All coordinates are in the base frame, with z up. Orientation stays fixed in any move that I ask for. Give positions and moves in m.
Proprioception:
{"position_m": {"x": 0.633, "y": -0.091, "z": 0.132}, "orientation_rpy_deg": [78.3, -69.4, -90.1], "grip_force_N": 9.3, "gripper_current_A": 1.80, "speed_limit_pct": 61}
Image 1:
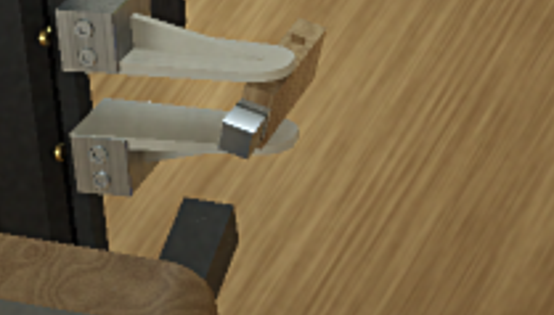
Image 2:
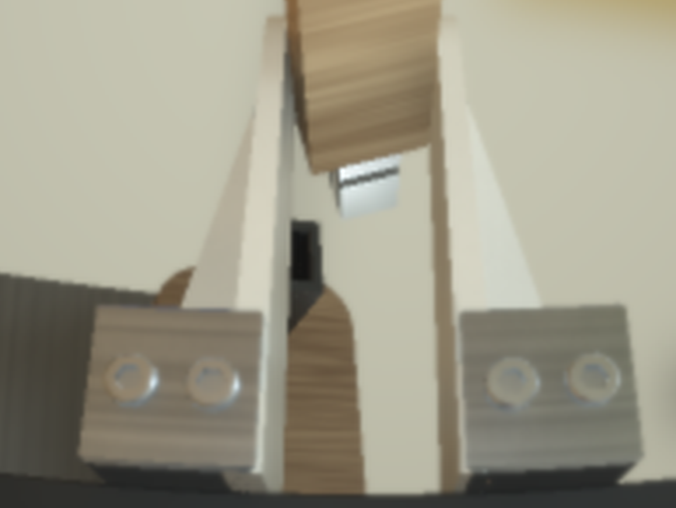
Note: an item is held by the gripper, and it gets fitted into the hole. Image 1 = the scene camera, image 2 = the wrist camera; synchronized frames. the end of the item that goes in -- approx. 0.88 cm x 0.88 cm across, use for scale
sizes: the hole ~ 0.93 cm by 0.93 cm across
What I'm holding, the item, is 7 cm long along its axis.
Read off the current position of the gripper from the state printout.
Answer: {"x": 0.633, "y": -0.091, "z": 0.132}
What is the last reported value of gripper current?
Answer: 1.80 A
